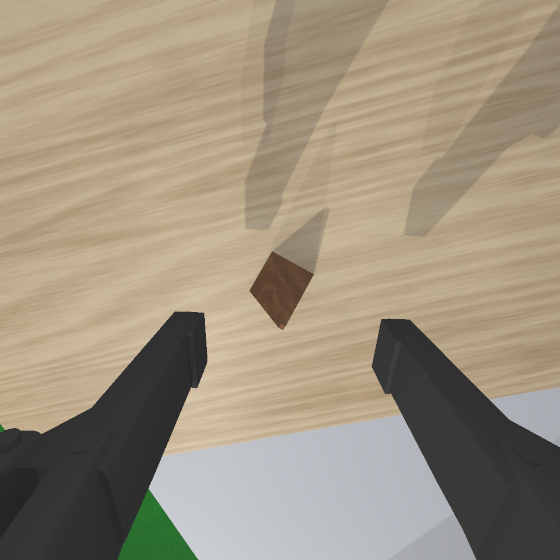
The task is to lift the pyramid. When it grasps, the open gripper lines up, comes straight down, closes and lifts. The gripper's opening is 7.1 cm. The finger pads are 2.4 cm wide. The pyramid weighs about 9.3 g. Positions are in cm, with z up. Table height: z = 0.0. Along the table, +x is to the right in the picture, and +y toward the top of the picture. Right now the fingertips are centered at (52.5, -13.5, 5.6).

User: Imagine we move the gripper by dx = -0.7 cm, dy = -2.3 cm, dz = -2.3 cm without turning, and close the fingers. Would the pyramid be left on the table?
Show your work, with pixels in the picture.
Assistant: Open fingertips: (207, 349) and (341, 354)
Their height above the table: 3.3 cm
Way in: clear.
Between the pads: nothing. They close 0.7 cm to the side of it.
Answer: Yes.
